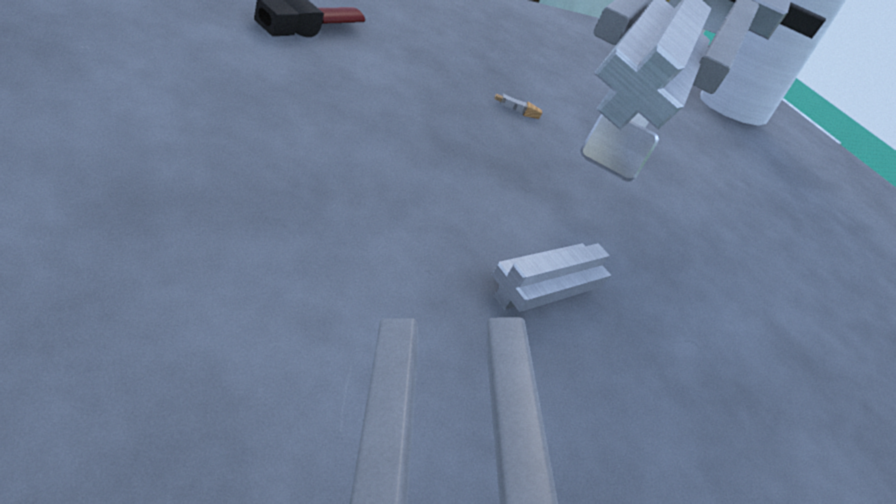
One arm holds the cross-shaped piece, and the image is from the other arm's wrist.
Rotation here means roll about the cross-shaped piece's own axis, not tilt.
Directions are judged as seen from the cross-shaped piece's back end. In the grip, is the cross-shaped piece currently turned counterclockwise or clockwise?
Counterclockwise

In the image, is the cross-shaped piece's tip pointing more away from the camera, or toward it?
Toward

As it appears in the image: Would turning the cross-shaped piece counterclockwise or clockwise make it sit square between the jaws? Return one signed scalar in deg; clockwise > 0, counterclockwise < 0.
-15
